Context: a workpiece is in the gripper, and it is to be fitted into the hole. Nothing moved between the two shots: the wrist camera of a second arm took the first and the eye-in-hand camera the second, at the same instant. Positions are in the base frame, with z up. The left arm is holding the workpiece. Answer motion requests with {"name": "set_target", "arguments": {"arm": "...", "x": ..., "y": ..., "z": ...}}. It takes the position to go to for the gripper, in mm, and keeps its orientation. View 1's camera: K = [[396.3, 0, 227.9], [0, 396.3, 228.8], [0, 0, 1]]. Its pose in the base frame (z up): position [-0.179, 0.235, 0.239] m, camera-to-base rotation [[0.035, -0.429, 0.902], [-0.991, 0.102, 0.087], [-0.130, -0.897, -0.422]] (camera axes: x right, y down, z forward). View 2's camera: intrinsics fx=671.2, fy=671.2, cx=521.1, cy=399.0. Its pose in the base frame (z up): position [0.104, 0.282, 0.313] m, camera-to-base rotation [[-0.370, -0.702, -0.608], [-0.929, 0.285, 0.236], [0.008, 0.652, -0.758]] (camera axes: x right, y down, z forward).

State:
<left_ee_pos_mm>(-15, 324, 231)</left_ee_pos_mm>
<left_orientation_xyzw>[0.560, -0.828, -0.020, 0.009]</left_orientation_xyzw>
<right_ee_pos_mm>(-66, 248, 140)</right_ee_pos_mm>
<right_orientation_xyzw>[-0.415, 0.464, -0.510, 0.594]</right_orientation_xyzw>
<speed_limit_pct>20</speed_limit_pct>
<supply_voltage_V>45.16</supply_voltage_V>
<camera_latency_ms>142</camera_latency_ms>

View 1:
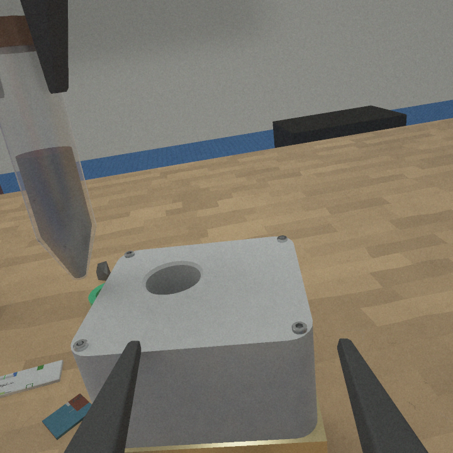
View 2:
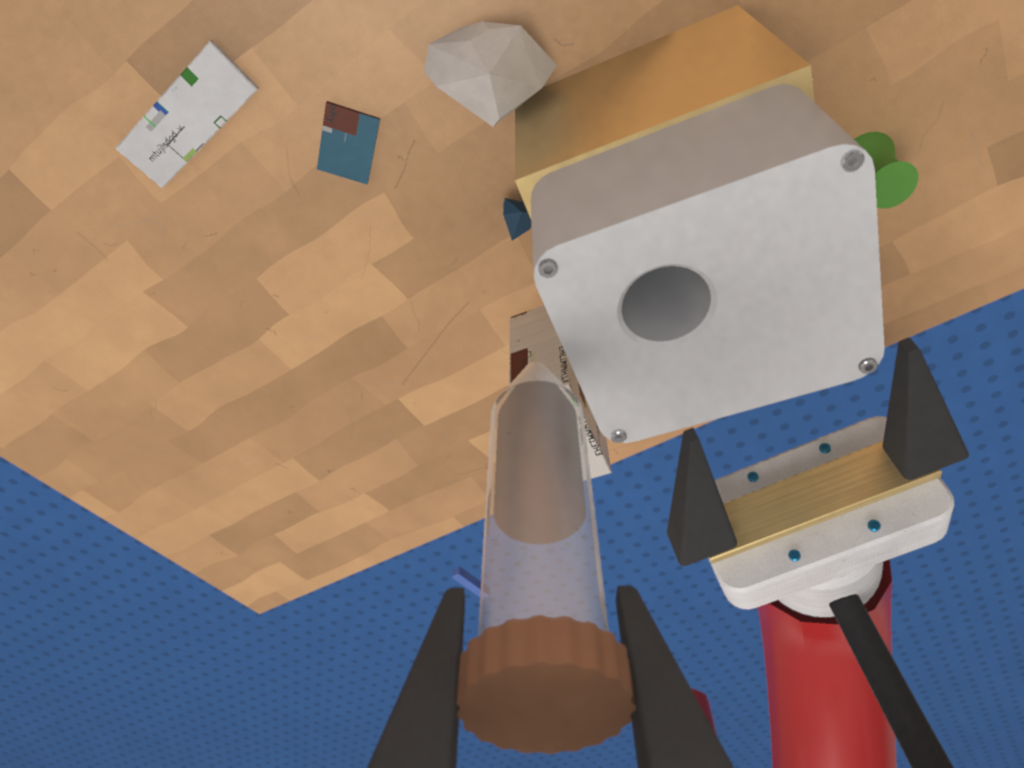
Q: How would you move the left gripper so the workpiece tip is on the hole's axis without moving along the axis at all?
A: {"name": "set_target", "arguments": {"arm": "left", "x": -12, "y": 280, "z": 231}}
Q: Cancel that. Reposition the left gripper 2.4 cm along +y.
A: {"name": "set_target", "arguments": {"arm": "left", "x": -15, "y": 348, "z": 231}}
